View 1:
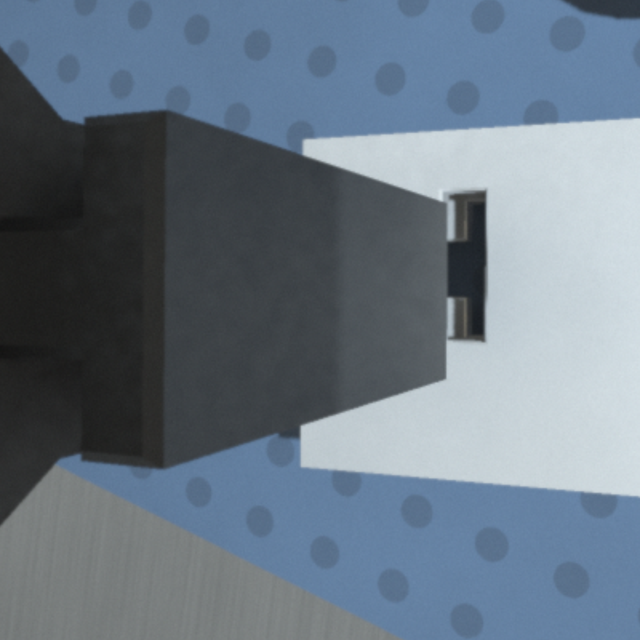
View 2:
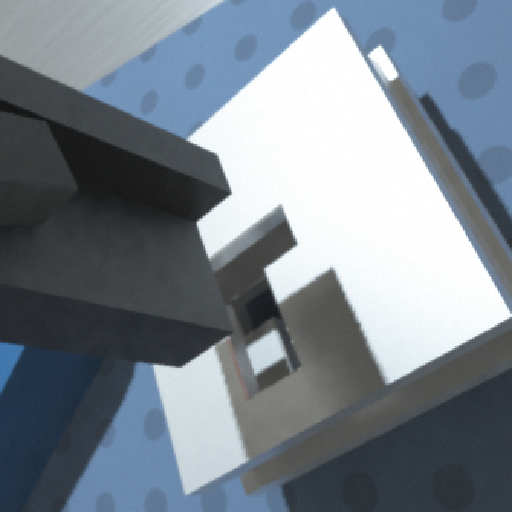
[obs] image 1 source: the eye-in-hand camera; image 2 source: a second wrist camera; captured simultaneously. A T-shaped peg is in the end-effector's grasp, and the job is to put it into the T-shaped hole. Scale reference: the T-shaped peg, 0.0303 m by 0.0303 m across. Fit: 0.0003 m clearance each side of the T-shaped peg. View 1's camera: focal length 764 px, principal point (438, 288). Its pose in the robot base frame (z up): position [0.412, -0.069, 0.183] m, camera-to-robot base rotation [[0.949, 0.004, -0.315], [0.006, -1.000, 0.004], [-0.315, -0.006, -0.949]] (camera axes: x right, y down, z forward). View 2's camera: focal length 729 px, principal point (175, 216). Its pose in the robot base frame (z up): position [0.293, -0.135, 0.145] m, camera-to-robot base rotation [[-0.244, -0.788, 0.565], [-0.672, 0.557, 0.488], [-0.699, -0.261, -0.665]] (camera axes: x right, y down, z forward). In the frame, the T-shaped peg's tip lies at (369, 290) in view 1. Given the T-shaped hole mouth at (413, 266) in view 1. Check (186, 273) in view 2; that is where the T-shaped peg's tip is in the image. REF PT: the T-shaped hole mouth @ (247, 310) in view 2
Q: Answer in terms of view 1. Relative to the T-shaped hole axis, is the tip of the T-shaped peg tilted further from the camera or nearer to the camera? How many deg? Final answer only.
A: Nearer, 2 deg

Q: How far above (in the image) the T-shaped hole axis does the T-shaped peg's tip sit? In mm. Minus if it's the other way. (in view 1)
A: -5.1

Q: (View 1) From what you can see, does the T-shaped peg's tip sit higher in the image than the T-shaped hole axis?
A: No
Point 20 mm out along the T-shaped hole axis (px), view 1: (375, 262)
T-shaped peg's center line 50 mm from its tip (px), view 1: (190, 289)
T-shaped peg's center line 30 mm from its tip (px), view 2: (46, 235)
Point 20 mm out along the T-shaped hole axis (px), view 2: (177, 291)
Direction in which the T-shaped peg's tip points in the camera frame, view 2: [0.69, 0.24, 0.68]
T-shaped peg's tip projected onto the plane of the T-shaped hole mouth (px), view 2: (266, 297)
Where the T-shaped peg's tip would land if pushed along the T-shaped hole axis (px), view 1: (413, 290)

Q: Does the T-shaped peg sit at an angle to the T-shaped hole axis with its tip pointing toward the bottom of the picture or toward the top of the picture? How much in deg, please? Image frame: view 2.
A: Up, 1 deg
